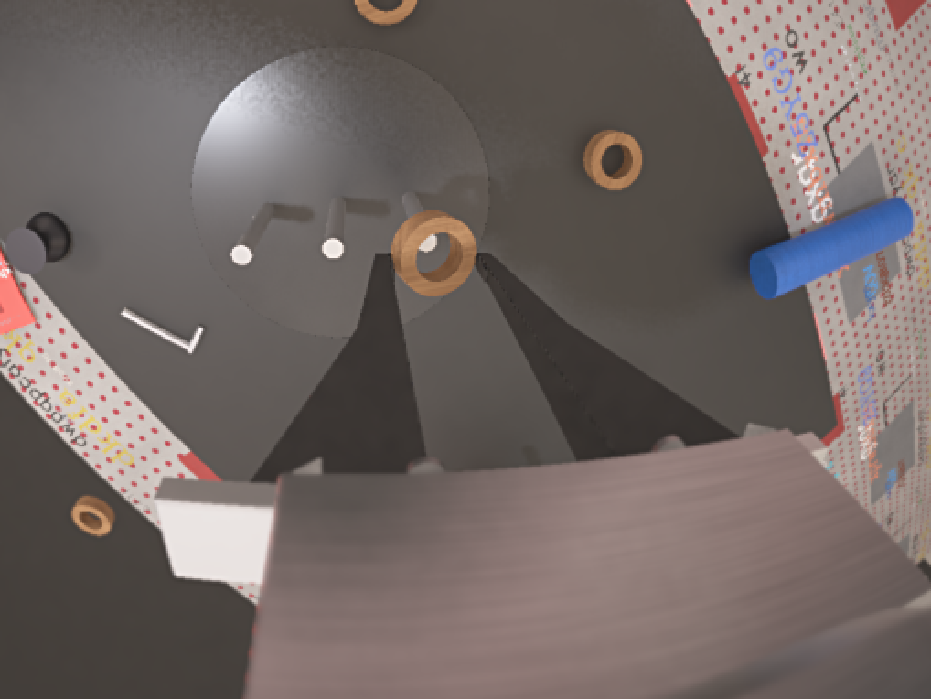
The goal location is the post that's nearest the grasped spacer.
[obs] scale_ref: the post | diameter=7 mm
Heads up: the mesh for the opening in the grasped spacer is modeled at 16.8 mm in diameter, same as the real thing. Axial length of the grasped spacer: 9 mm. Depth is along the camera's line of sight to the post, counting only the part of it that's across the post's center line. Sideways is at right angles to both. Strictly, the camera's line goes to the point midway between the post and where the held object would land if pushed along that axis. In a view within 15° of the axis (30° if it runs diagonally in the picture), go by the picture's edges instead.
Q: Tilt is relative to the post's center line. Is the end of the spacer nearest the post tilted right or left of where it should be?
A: left
